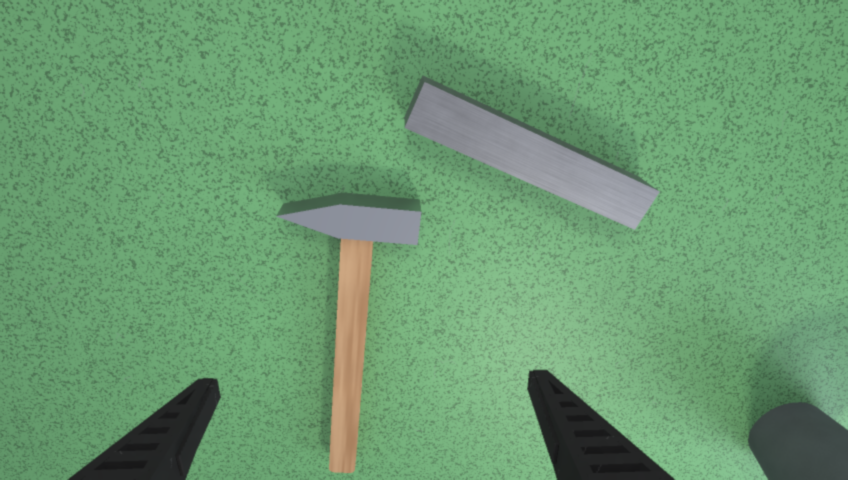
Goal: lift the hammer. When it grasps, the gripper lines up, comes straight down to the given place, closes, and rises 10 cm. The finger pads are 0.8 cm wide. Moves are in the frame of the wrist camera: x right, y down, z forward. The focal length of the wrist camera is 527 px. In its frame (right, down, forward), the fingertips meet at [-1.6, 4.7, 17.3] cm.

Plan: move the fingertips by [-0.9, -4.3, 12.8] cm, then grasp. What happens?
The fingers miss it, and close on air.

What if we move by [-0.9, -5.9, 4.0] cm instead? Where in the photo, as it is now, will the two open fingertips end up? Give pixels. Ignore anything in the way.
[235, 211] and [486, 208]

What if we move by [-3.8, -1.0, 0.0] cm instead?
[102, 356] and [413, 348]

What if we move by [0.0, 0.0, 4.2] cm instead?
[259, 358] and [507, 352]

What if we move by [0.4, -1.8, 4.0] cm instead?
[266, 313] and [517, 308]

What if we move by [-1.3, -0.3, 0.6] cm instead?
[188, 372] and [487, 364]

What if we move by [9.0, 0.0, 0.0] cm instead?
[497, 387] and [799, 379]

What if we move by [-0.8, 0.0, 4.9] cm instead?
[245, 355] and [486, 349]

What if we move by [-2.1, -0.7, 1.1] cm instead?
[171, 359] and [463, 351]
